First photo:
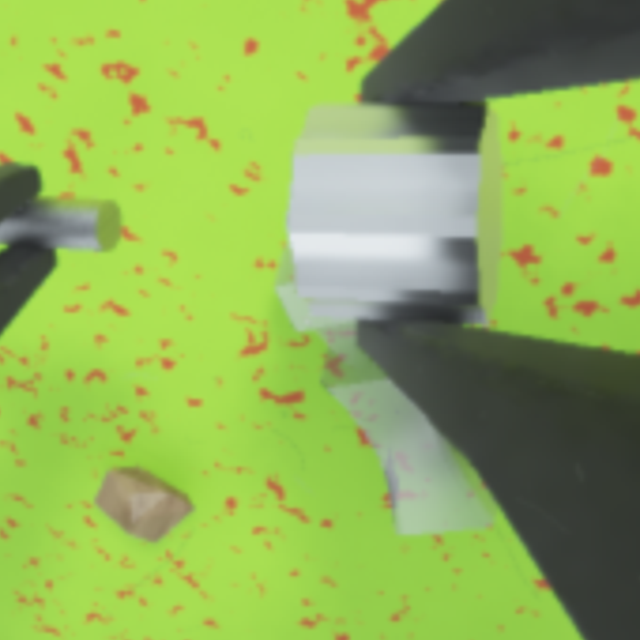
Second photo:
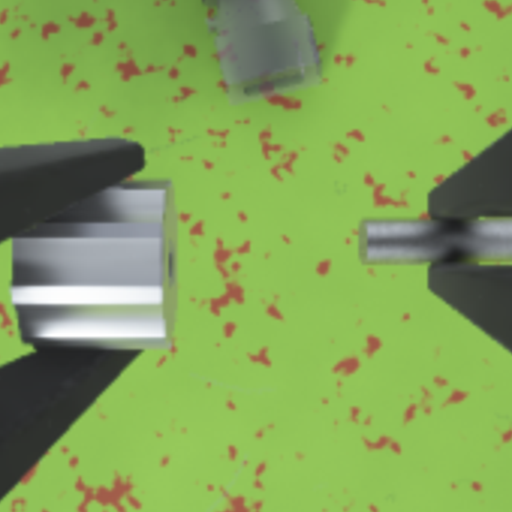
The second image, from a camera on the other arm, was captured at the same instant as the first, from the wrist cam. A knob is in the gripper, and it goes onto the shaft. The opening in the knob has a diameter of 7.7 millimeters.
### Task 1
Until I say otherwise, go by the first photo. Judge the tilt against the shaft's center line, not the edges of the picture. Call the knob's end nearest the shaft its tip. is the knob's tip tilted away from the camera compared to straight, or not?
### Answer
no
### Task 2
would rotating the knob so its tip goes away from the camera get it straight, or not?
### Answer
yes
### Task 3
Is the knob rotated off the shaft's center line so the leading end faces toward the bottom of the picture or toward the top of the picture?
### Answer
down
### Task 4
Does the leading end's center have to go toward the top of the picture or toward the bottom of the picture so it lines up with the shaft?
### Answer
down
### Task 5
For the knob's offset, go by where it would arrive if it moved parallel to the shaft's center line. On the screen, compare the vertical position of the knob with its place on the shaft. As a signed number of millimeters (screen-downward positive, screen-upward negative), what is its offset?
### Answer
-3.5 mm
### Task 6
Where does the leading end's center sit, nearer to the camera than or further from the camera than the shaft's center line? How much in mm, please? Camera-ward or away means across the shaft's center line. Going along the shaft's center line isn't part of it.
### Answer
further, 0.3 mm
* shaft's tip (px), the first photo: (109, 225)
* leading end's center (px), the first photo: (316, 210)
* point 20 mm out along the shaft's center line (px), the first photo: (240, 233)
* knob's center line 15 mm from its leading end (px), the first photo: (435, 211)
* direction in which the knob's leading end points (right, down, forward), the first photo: [-0.93, -0.02, 0.37]
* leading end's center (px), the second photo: (171, 263)
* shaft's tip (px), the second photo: (362, 242)
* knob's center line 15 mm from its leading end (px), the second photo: (75, 263)
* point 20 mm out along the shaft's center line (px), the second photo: (237, 243)
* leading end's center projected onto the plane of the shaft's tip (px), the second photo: (360, 260)
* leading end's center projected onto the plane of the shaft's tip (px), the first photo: (111, 200)
